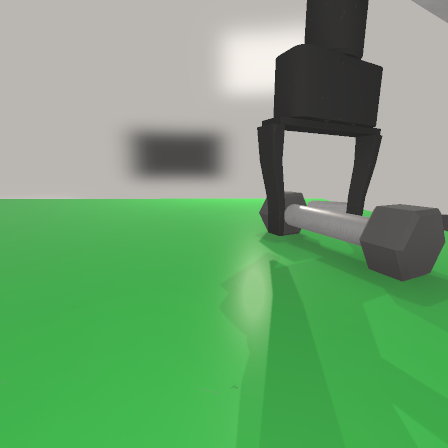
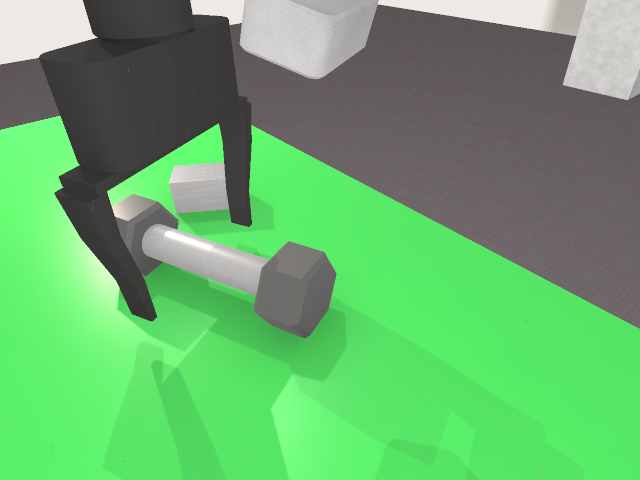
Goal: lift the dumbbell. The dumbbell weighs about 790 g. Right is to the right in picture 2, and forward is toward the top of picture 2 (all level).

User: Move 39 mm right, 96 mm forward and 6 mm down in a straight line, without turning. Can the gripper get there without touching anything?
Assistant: No
